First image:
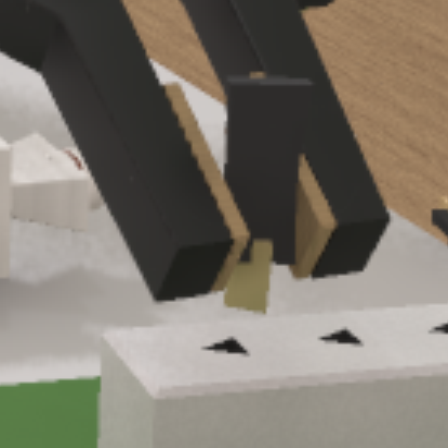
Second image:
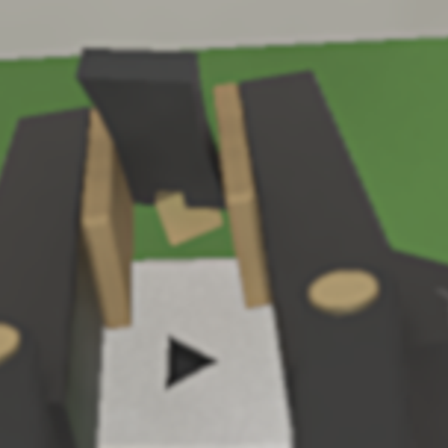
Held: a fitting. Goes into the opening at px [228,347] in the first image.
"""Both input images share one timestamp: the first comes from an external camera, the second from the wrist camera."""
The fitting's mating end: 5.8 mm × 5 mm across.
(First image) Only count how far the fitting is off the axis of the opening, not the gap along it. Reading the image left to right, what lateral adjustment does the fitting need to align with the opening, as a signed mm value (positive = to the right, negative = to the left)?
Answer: -2 mm

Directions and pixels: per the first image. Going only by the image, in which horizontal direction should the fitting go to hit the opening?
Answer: Leftward

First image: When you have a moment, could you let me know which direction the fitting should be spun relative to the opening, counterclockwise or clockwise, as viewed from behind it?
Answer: Counterclockwise

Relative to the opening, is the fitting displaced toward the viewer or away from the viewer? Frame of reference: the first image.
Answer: Toward the viewer

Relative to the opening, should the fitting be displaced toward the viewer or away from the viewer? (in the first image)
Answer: Away from the viewer

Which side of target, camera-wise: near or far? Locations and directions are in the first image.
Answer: Near.

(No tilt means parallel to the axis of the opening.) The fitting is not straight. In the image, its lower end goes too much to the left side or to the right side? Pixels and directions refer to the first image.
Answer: left

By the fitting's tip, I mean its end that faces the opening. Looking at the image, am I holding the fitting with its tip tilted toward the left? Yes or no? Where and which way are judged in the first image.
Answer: Yes

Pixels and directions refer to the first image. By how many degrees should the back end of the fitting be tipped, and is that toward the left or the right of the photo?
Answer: 1.8°, toward the left.
